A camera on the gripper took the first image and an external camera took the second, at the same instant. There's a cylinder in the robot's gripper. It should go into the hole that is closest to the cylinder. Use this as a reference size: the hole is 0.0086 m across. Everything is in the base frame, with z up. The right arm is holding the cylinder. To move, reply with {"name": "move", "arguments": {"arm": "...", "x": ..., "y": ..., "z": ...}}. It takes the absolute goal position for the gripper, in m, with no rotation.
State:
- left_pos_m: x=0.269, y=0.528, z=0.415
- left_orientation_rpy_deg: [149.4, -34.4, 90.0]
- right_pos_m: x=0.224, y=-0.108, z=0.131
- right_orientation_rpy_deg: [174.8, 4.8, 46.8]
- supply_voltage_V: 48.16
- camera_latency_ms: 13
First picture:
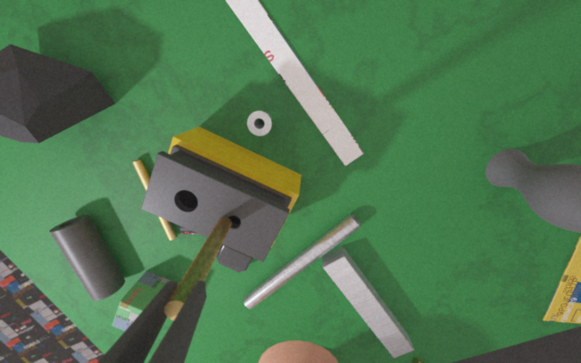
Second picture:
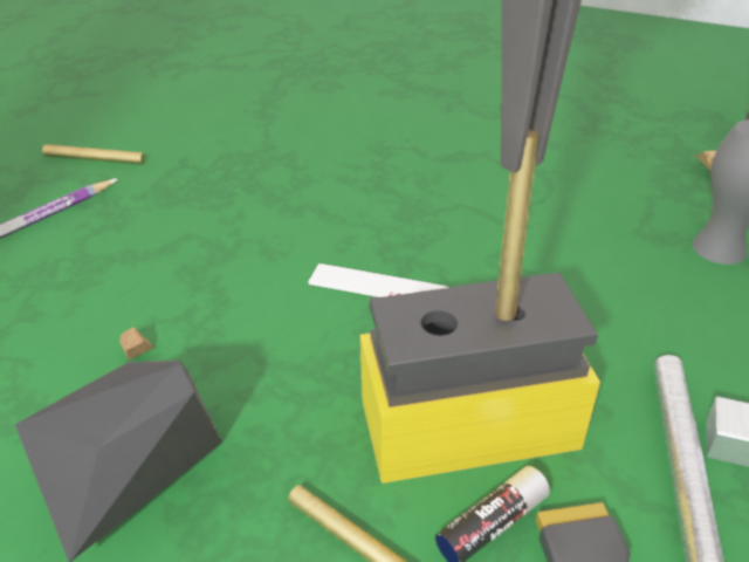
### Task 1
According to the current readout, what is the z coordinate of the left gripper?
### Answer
0.415 m
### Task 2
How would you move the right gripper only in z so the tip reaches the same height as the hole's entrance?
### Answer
{"name": "move", "arguments": {"arm": "right", "x": 0.224, "y": -0.108, "z": 0.129}}
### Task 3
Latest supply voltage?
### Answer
48.16 V
